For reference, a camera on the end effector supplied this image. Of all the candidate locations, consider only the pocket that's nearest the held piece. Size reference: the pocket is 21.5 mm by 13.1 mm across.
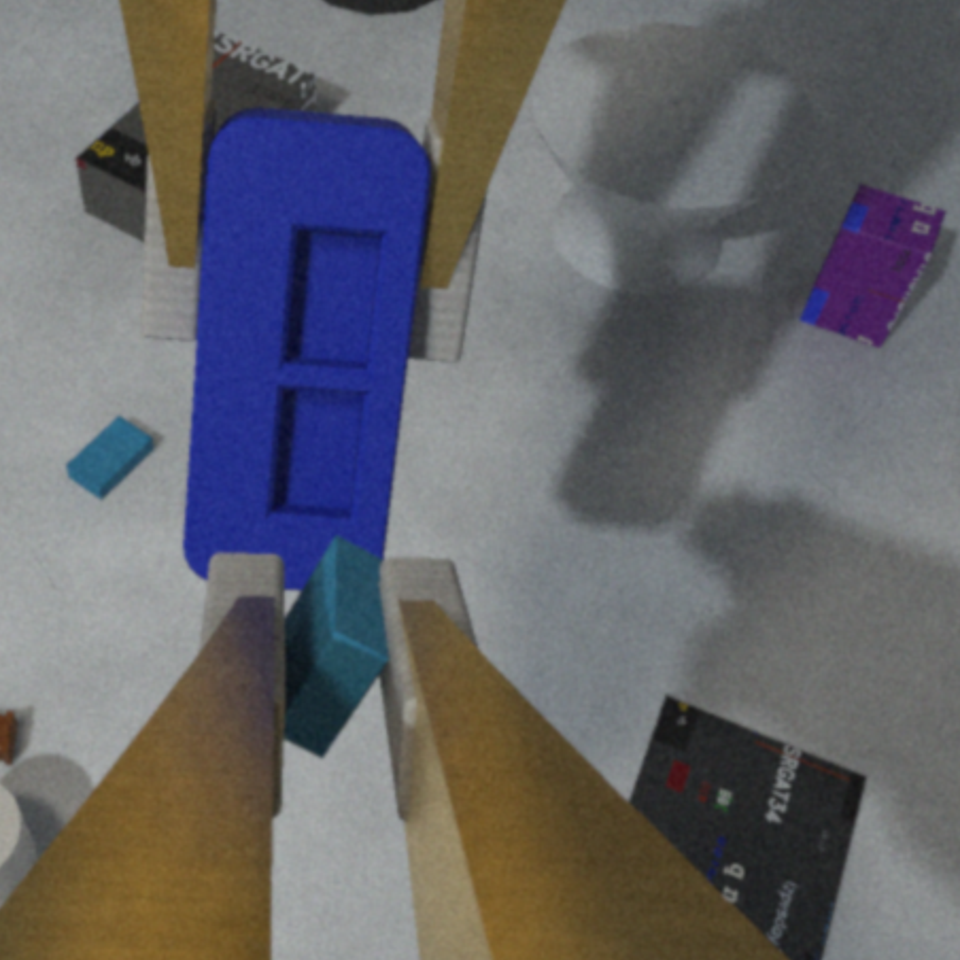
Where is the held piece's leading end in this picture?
[330, 592]
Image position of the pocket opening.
[317, 456]
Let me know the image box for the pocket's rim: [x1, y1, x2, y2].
[271, 390, 364, 521]
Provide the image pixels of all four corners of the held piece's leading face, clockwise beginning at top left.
[336, 533], [383, 558], [325, 648], [279, 624]
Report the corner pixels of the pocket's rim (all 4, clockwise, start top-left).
[282, 390], [364, 397], [350, 521], [271, 515]
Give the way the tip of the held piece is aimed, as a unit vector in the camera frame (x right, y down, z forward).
[0.07, -0.35, 0.93]
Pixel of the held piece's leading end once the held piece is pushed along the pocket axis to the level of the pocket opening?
[322, 485]
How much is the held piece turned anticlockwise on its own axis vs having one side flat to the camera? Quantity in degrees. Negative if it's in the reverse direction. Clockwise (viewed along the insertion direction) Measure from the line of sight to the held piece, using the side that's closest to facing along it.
-29
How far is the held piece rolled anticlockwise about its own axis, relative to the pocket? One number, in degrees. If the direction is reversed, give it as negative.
-24
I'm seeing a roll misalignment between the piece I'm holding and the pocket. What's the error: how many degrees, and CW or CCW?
24° CW
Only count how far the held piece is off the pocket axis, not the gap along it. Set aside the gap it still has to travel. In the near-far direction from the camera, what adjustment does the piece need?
Move it nearer the camera.
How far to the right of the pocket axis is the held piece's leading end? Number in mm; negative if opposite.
+0.5
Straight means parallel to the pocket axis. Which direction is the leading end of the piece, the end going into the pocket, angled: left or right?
right
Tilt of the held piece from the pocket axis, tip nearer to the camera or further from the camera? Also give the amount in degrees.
Nearer, 1°
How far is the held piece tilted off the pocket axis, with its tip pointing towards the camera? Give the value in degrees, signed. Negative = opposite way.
+1
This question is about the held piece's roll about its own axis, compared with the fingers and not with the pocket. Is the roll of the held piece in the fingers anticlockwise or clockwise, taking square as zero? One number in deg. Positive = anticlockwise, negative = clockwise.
-28
